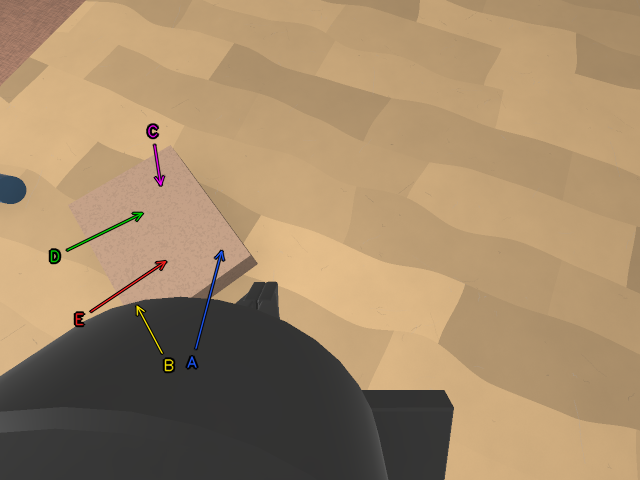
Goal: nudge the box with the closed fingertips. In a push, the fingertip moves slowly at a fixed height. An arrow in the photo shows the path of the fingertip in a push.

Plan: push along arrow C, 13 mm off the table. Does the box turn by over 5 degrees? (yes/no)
no
